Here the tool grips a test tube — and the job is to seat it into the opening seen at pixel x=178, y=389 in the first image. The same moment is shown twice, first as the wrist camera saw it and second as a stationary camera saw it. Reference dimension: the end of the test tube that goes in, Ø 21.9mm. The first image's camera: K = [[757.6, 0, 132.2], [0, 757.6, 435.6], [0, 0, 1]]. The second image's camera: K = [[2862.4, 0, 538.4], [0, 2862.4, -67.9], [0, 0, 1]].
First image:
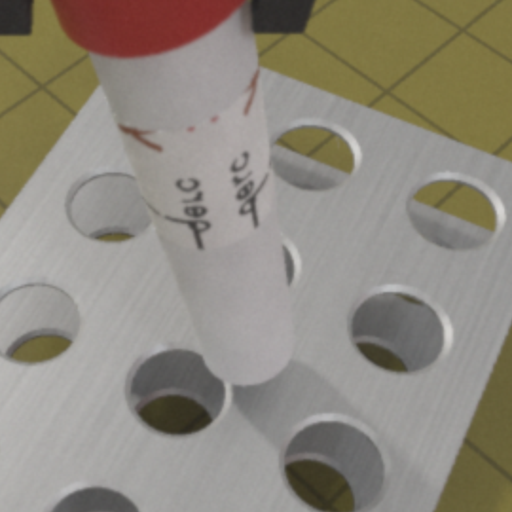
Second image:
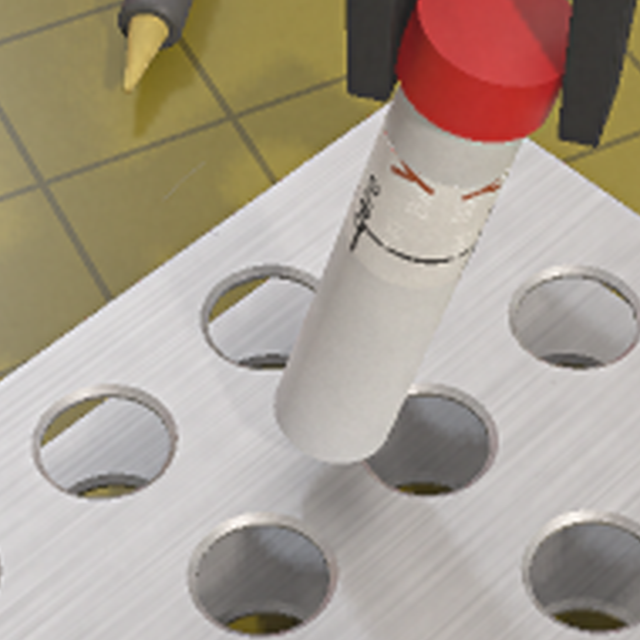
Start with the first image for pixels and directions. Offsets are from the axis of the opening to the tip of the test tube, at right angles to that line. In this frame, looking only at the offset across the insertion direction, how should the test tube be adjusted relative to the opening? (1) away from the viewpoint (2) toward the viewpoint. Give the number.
2

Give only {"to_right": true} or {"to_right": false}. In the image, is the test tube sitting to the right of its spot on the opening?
{"to_right": true}

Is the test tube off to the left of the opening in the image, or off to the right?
It's off to the right.

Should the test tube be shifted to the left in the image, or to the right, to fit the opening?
It should be shifted to the left.

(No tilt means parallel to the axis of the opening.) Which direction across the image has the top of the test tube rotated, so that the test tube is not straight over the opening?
Left

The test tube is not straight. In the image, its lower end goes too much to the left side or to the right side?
right
